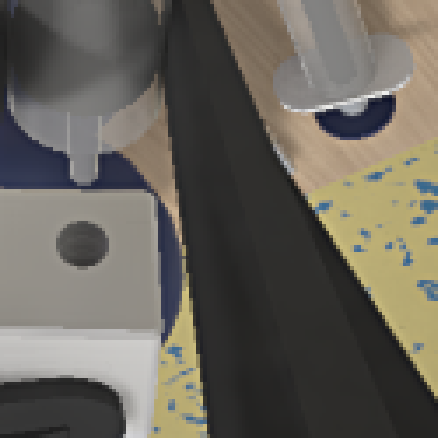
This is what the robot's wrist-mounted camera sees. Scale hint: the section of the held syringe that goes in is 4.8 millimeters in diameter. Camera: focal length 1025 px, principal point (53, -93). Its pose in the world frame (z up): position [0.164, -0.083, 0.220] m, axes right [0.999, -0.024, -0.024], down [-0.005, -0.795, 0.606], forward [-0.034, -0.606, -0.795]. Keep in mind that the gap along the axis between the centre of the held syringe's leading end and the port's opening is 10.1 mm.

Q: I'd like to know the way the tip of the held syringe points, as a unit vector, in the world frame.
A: [-0.01, -1.00, -0.08]
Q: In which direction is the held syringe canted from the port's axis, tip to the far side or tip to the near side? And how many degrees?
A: 4° to the far side
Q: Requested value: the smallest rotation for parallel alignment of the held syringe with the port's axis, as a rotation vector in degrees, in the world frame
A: [-4, 0, 0]
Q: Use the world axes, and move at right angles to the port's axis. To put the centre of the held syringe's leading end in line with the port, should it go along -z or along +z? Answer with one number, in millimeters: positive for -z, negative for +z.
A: -4.7
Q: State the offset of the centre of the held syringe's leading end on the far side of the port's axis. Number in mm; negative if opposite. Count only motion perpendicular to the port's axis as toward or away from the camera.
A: 4.7
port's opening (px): (82, 243)
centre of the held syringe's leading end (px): (83, 172)
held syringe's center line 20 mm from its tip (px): (84, 83)
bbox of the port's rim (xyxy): [55, 221, 108, 267]
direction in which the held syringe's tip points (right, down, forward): [0.01, 0.74, 0.67]
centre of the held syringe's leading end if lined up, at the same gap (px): (82, 201)
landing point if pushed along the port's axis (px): (83, 215)
